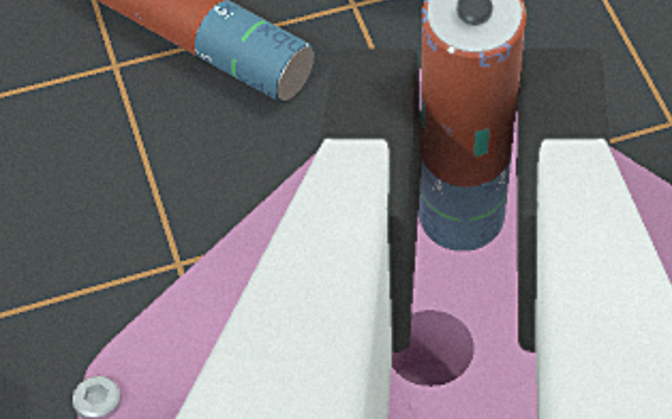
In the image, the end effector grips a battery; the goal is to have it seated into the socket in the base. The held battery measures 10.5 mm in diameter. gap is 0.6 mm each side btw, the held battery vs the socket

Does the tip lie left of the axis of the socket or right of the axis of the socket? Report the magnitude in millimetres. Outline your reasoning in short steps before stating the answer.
Tip at (462, 213), socket at (430, 347)
Gap along the axis ≈ 31.2 mm
Pushed straight in, it lands at (456, 347)
Its miss has a component of 25.8 px right
Scale that way ≈ 7.48 px/mm
Offset = 25.8 / 7.48 = 3.4 mm
Answer: 3.4 mm right
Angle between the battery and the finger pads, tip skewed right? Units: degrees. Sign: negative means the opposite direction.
-3
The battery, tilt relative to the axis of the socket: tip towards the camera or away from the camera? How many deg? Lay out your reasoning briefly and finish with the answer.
Tip at (462, 213)
30 mm back along its center line: (469, 84)
If it were straight, that would be at (468, 55)
The difference has a component of 27.5 px towards the camera
At about 7.17 px/mm, that's 27.5 / 7.17 = 3.8 mm
Its top leans asin(3.8 / 30) = 7° that way, so its tip points away from the camera
Answer: 7 deg away
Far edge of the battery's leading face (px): (463, 177)
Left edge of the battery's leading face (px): (420, 212)
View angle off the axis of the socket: 31 deg
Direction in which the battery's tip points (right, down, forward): [-0.05, 0.54, 0.84]
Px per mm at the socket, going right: 7.5
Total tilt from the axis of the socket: 7 deg
